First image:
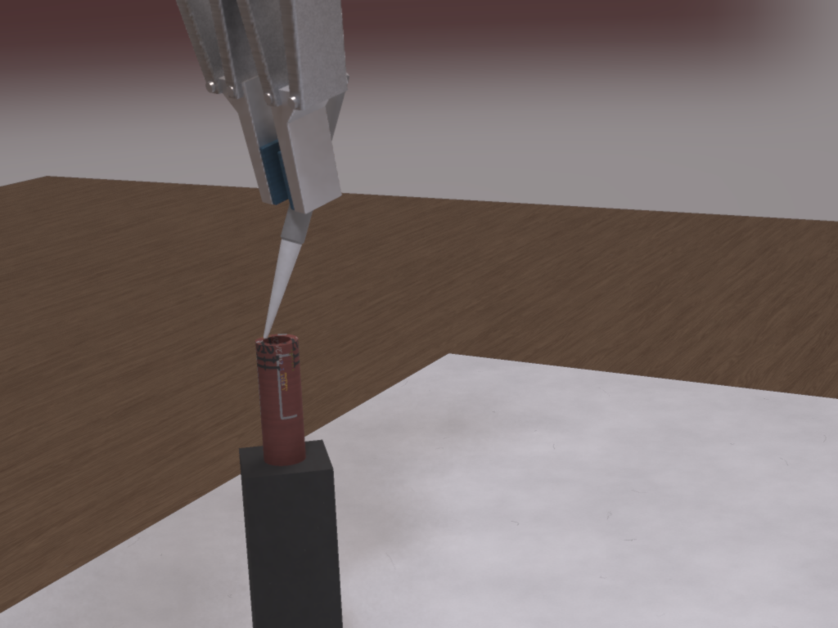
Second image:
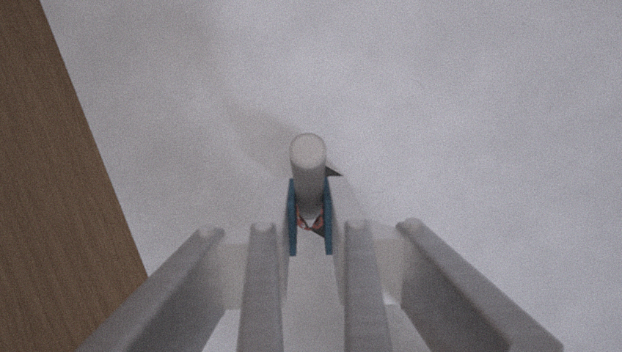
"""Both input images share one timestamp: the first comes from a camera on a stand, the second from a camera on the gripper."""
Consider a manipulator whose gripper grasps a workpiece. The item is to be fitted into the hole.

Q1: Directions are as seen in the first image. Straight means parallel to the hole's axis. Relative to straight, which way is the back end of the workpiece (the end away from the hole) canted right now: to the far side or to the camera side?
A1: Far side
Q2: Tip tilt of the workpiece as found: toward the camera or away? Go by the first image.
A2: As found, the tip is tilted 9.9° toward the camera.
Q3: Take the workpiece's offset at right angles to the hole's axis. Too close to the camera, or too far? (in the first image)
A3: Too close.
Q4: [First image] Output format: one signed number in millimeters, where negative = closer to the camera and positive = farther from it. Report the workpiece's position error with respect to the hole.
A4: -3.7
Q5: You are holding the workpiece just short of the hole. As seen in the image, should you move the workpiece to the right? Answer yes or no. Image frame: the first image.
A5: Yes
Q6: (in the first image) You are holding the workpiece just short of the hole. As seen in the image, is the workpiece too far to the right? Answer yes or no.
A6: No
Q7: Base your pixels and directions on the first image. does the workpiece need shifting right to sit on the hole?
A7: yes
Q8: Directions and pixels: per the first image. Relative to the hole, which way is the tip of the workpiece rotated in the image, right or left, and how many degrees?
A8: Left, 19.2 degrees
